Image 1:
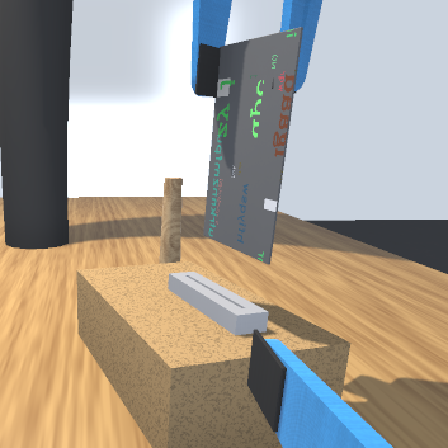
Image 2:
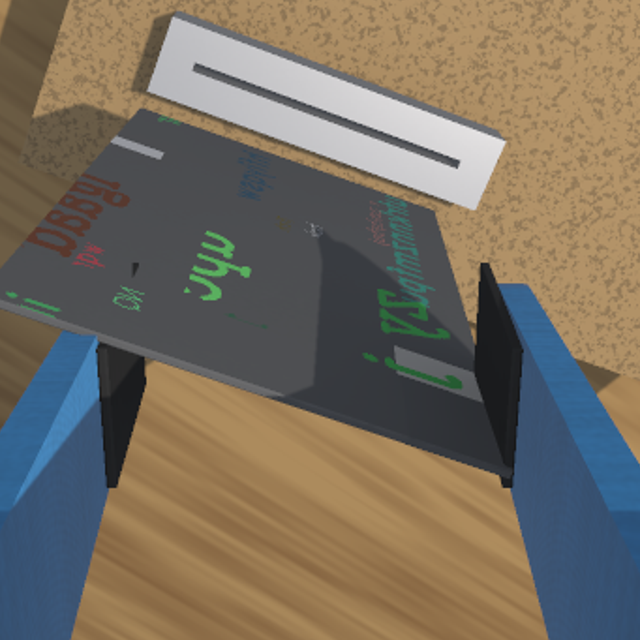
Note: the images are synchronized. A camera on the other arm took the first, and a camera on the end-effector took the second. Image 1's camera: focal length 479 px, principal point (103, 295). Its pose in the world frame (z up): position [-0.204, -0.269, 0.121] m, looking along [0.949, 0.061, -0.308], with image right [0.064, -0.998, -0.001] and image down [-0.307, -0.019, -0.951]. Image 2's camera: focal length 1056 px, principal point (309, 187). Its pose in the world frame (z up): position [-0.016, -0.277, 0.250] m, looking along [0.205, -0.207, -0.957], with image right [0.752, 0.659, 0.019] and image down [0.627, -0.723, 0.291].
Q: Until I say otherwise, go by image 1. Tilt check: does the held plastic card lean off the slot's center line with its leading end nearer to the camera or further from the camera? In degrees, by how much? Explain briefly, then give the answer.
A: If it were straight, the held plastic card would be seen about 78° from end-on
It's seen about 76° from end-on
Its rear end leans 78 - 76 = 2° nearer to the camera, so its leading end points further from the camera
Answer: further, 2 degrees
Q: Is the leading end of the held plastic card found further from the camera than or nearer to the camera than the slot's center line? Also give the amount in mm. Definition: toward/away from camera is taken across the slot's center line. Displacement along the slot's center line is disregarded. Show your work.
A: Image 1: leading end at (233, 248), slot at (212, 290)
Image 2: leading end at (288, 161), slot at (328, 116)
Let g be the gap along the axis, d the offset away from image 1's camera, and s the offset to the right in image 1
s ≈ 7.9 mm
In image 1 it looks 19.7 mm out along the axis: 0.96 g + 0.29 d - 0.01 s = 19.7
In image 2 it looks 6.6 mm out along the axis: 0.23 g + 0.85 d + 0.47 s = 6.6
Solving: g = 21.3 mm, d = -2.4 mm
Answer: nearer, 2.4 mm
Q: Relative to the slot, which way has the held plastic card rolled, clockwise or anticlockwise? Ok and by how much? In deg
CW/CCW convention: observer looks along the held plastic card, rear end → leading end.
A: anticlockwise, 1 degree
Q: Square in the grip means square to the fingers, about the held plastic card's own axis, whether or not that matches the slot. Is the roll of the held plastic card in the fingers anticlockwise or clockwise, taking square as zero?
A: clockwise
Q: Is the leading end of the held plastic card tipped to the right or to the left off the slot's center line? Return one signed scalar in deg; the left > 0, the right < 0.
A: 1
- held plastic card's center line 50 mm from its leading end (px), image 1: (245, 133)
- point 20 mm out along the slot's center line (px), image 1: (215, 249)
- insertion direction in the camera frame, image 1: [0.00, 0.95, 0.31]
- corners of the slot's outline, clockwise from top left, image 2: (197, 63), (458, 159), (454, 167), (194, 72)
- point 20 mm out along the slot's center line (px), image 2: (332, 142)
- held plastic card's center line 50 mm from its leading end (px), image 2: (271, 259)
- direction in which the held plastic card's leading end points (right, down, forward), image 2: [0.02, -0.28, 0.96]
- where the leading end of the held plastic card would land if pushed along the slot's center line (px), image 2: (288, 131)
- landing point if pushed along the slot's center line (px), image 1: (229, 292)
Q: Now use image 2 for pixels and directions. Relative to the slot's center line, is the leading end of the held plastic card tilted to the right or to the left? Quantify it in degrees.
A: right, 2 degrees
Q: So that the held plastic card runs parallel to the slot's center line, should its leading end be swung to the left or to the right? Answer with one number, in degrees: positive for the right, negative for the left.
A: -2
